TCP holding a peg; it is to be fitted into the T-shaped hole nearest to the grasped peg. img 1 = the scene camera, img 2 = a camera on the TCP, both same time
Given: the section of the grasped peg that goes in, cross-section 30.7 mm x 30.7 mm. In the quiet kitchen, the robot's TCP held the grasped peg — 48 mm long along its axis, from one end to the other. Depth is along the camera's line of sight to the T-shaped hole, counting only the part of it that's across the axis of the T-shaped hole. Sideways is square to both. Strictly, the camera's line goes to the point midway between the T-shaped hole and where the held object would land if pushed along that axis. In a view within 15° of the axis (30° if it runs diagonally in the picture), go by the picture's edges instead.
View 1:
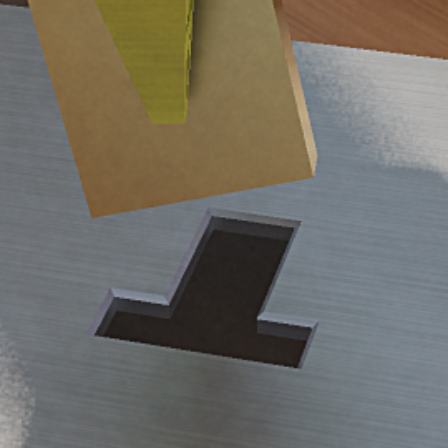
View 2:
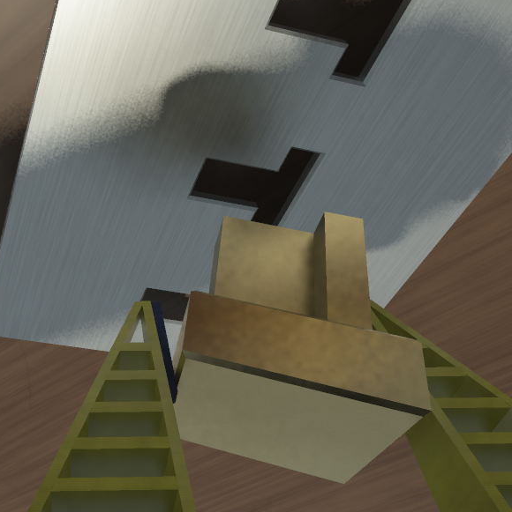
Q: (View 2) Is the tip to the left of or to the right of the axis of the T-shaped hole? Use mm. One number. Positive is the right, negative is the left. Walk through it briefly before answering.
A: Tip at (278, 243), T-shaped hole at (248, 188)
Gap along the axis ≈ 23.9 mm
Pushed straight in, it lands at (253, 188)
Its miss has a component of 4.5 px to the right
Scale that way ≈ 3.54 px/mm
Offset = 4.5 / 3.54 = 1.3 mm
So: 1.3
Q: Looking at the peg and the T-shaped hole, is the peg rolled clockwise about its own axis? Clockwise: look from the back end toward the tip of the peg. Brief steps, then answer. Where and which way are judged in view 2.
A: Across its tip, its midline runs from (219, 231) to (341, 256)
Matched to the T-shaped hole, that would run from (222, 223) to (335, 263)
So it's rolled about 13° anticlockwise
So: No
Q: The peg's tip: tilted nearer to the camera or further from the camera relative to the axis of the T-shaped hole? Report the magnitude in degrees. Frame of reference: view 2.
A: 2 deg nearer
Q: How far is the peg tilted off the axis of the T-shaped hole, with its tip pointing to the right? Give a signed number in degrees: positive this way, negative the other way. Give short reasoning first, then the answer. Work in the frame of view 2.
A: Tip at (278, 243)
30 mm back along its center line: (275, 348)
If it were straight, that would be at (322, 337)
The difference has a component of 48.3 px to the left
At about 4.66 px/mm, that's 48.3 / 4.66 = 10.4 mm
Its back end leans asin(10.4 / 30) = 20° that way, so its tip points to the right
So: 20
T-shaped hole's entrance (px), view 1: (224, 279)
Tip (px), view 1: (214, 158)
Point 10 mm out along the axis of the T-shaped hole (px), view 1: (220, 228)
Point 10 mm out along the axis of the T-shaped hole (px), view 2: (258, 210)
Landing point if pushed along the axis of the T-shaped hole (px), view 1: (224, 285)
